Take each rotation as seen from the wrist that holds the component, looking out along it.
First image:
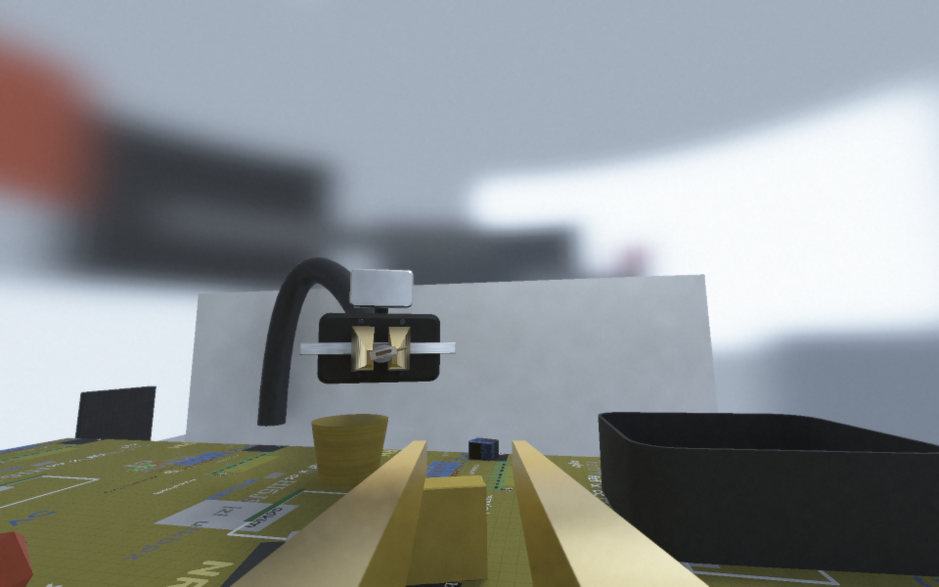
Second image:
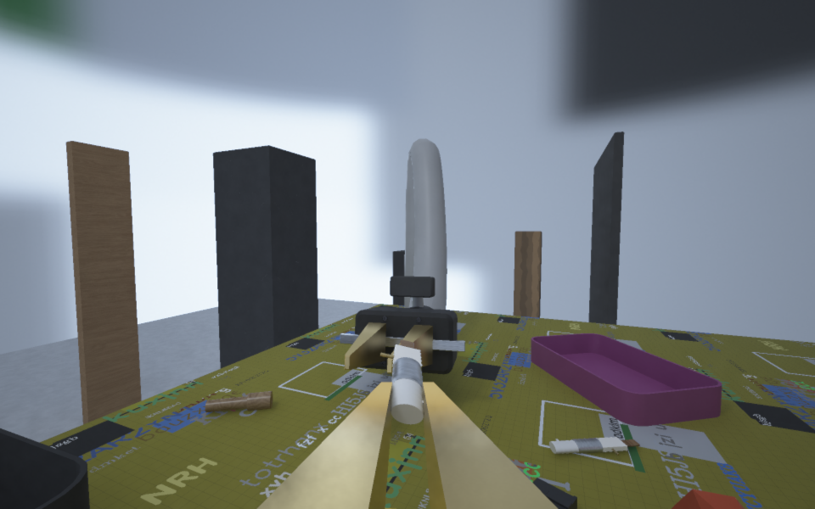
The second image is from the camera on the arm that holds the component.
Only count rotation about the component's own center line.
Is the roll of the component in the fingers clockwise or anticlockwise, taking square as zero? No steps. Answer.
clockwise
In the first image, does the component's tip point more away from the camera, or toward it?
toward
